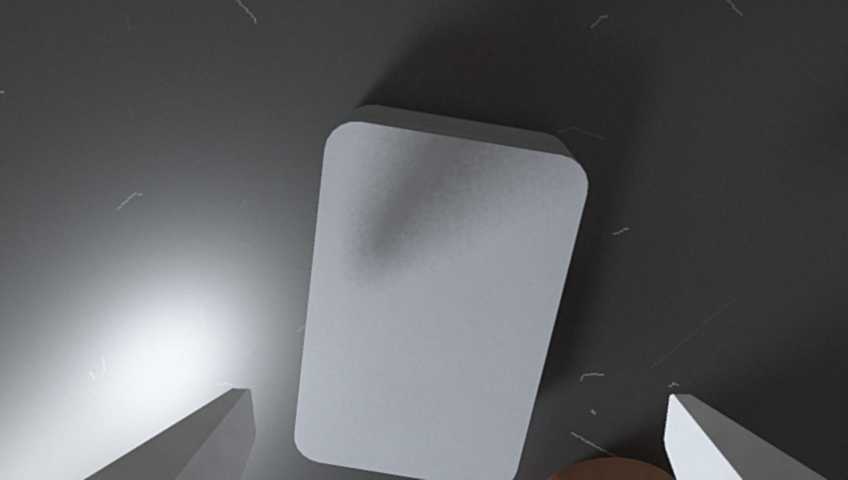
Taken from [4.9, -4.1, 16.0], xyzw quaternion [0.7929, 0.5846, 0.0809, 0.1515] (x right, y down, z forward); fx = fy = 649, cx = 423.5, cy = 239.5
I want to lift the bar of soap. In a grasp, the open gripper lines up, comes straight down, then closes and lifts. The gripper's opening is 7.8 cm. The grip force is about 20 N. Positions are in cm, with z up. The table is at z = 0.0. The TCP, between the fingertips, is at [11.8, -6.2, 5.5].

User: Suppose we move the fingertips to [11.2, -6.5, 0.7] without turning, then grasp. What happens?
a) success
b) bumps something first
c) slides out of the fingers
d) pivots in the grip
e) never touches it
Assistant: a

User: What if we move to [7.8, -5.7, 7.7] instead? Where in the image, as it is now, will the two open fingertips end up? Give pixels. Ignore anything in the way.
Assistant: [127, 256] and [695, 257]
